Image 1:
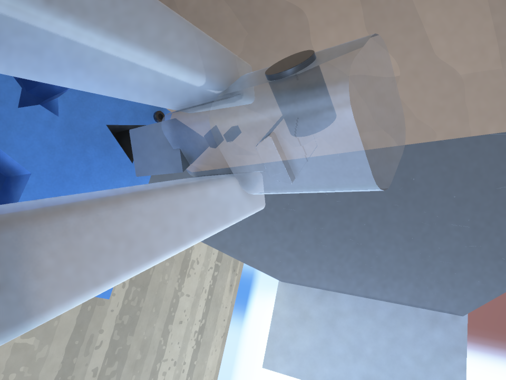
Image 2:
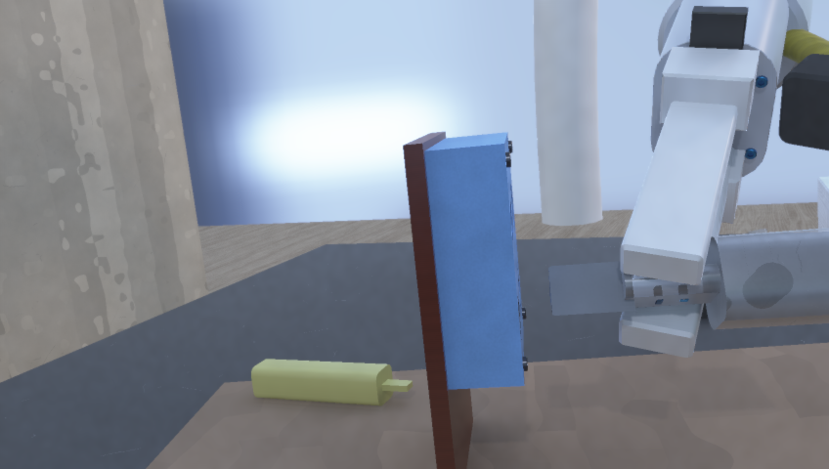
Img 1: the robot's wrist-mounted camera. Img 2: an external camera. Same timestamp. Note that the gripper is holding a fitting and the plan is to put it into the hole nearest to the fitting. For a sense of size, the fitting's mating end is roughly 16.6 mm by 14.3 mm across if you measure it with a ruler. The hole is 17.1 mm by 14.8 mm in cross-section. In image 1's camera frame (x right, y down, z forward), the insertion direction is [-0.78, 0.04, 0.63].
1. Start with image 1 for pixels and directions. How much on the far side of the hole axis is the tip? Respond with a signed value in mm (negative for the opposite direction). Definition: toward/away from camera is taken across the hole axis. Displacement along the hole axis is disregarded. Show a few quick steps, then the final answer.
Image 1: tip at [143, 152], hole at [128, 137]
Image 2: tip at [550, 294], hole at [519, 313]
Let g be the gap along the axis, d the offset away from image 1's camera, and s the offset downward in image 1
s ≈ 6.3 mm
In image 1 it looks 3.5 mm out along the axis: 0.54 g + 0.84 d - 0.03 s = 3.5
In image 2 it looks 10.6 mm out along the axis: 1.0 g - 0.01 d - 0.02 s = 10.6
Solving: g = 10.7 mm, d = -2.5 mm
Final answer: -2.5

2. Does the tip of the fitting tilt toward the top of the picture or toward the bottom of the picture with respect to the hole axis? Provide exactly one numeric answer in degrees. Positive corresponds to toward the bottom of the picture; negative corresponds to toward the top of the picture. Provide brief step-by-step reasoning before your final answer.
Tip at [143, 152]
50 mm back along its center line: [249, 134]
If it were straight, that would be at [249, 134]
The difference has a component of 0.0 px toward the bottom of the picture
At about 3.71 px/mm, that's 0.0 / 3.71 = 0.0 mm
Its back end leans asin(0.0 / 50) = 0° that way
Final answer: 0

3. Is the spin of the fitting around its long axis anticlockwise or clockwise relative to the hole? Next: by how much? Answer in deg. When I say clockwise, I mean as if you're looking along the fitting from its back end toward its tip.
29 degrees clockwise

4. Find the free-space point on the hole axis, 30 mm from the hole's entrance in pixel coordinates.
[179, 126]

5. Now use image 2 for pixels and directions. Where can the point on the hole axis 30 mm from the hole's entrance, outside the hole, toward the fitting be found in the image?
[610, 307]

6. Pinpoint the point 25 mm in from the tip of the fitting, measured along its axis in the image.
[628, 289]

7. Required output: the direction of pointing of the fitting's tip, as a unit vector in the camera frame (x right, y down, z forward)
[-0.99, 0.08, 0.15]

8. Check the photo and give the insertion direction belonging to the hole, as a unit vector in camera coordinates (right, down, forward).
[-0.99, 0.08, 0.15]

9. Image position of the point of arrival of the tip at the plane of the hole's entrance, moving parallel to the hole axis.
[517, 296]

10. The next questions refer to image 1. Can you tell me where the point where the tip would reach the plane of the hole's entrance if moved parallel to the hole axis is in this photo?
[127, 155]

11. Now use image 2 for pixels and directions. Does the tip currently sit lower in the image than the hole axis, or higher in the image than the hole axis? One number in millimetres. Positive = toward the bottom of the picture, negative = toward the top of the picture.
-5.7

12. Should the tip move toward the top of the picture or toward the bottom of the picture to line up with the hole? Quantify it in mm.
5.7 mm down

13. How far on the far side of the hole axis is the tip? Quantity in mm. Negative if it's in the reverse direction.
-3.6

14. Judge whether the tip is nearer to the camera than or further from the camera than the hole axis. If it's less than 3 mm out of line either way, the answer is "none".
Nearer
